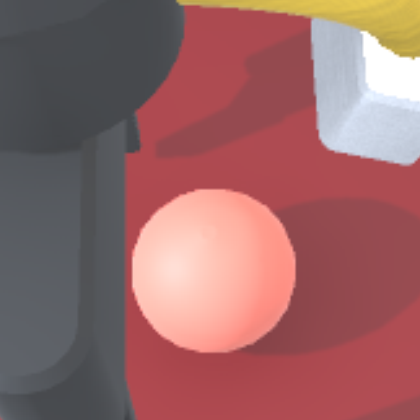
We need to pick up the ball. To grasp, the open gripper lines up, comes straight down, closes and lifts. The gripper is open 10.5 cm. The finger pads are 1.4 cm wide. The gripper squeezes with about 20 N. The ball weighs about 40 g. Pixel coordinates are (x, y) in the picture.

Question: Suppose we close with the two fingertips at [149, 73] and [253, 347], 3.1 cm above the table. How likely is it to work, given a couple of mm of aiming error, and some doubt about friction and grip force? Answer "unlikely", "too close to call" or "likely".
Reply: too close to call
